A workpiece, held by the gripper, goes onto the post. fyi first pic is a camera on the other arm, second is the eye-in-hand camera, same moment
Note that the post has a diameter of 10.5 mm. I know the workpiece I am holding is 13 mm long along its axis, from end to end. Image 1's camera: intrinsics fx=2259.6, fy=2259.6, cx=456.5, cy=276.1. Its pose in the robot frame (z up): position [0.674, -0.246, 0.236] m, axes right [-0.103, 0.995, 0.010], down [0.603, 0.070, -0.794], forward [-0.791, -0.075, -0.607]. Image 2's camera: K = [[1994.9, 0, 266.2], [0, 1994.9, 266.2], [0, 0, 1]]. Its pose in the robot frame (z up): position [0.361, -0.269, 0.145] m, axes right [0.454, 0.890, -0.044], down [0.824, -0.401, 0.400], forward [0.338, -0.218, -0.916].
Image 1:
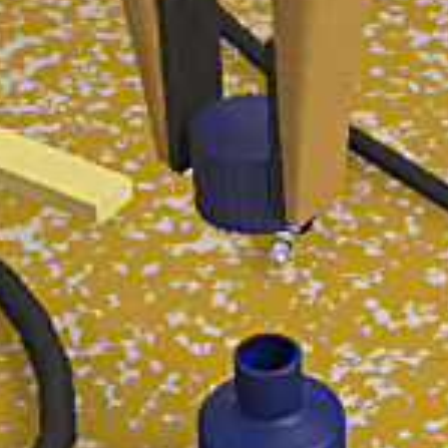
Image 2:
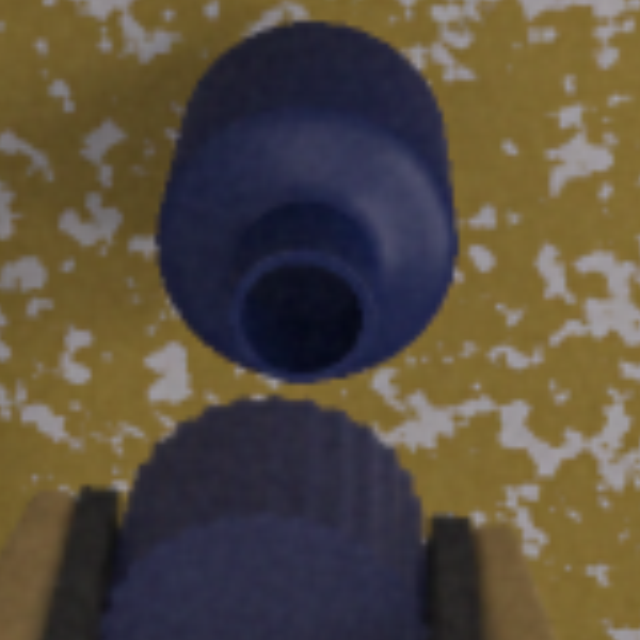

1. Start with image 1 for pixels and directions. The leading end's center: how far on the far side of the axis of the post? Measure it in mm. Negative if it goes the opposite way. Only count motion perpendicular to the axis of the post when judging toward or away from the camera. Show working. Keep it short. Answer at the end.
Image 1: leading end at (254, 200), post at (267, 353)
Image 2: leading end at (274, 528), post at (301, 319)
Let g be the gap along the axis, d the offset away from image 1's camera, and s the offset to the right in image 1
s ≈ -0.7 mm
In image 1 it looks 22.1 mm out along the axis: 0.77 g + 0.63 d = 22.1
In image 2 it looks 12.1 mm out along the axis: 0.42 g - 0.68 d - 0.6 s = 12.1
Solving: g = 28.4 mm, d = 0.4 mm
Final answer: 0.4
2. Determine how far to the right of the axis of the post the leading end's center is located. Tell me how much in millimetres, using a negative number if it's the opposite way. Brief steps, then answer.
Leading end at (254, 200), post at (267, 353)
Gap along the axis ≈ 28.2 mm
Pushed straight on, it lands at (262, 351)
Its miss has a component of 4.4 px left
Scale that way ≈ 6.61 px/mm
Offset = 4.4 / 6.61 = 0.7 mm
Final answer: -0.7
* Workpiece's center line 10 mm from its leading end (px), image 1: (251, 142)
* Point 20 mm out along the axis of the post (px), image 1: (261, 247)
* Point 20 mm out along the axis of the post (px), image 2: (292, 457)
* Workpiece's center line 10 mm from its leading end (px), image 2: (266, 627)
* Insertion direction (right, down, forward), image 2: [0.04, -0.40, 0.92]
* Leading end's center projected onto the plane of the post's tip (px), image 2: (290, 320)
